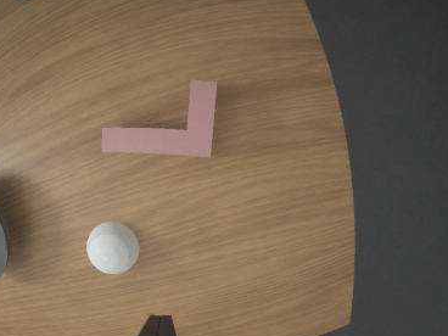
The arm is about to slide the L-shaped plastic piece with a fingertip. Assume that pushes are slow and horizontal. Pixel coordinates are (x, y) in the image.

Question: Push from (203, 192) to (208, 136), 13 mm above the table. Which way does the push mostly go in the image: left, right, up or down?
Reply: up

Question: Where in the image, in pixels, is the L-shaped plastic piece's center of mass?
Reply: (171, 130)

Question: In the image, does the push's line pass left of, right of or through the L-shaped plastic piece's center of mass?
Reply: Right of it

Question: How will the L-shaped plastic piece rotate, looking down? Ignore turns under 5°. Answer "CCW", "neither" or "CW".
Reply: CCW
